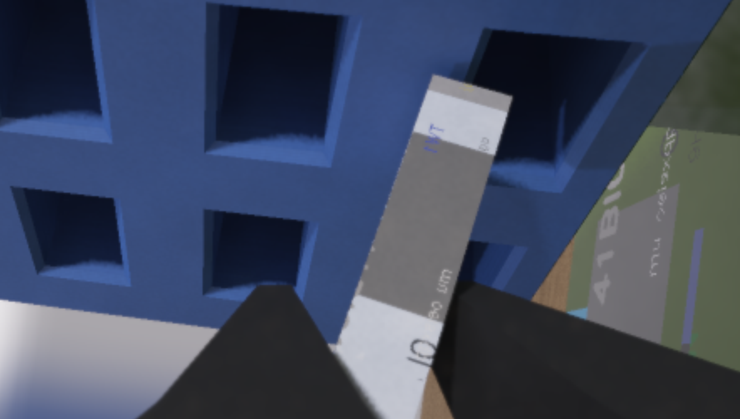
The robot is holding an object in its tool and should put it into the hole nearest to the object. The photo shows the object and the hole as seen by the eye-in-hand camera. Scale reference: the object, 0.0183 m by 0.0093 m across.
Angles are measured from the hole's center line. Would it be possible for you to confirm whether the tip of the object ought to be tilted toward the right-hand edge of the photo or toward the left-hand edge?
It ought to be tilted toward the left-hand edge.

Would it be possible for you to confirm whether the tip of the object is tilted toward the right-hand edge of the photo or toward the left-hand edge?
It is tilted toward the right-hand edge.

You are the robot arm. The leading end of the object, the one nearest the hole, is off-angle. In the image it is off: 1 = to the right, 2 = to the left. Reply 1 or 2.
1

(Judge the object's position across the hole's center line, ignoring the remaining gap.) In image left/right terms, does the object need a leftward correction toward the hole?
No
